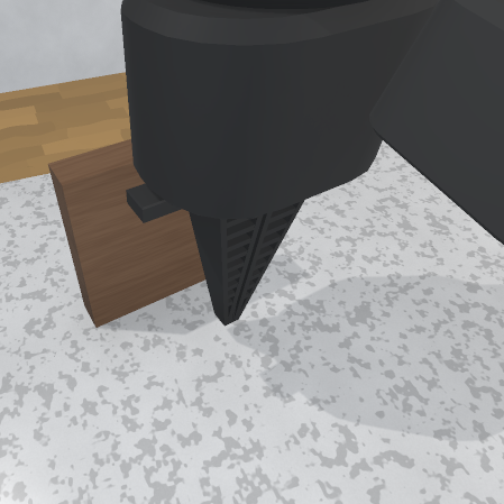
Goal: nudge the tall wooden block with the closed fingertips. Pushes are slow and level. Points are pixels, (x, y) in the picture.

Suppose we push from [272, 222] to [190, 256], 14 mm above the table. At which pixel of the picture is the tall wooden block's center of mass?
[144, 231]

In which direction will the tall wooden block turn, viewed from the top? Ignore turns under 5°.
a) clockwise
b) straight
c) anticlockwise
b
